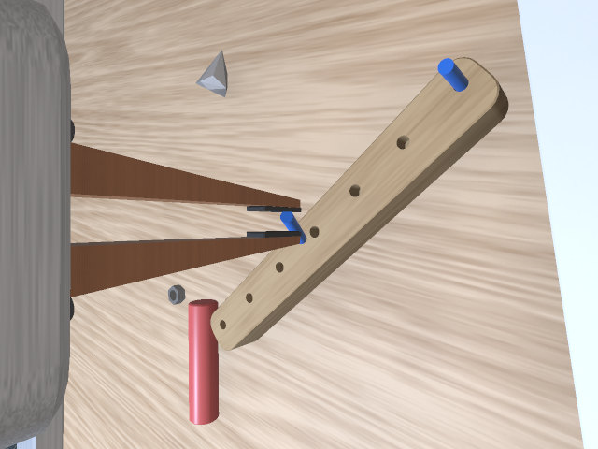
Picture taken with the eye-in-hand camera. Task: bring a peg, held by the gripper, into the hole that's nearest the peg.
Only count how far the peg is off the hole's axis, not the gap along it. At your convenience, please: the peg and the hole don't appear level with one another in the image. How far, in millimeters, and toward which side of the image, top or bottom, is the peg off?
Toward the bottom, 3.2 mm
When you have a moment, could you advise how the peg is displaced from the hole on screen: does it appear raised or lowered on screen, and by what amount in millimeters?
Lowered, 3.2 mm
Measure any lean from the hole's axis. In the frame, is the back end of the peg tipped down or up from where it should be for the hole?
up
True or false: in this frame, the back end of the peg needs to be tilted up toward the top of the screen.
False
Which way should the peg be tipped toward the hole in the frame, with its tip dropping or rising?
rising
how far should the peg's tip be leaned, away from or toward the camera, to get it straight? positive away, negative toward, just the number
-26°
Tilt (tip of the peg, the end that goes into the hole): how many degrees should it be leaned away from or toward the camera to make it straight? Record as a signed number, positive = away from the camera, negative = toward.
-26°
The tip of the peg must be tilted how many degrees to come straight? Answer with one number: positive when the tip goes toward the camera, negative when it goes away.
+26°
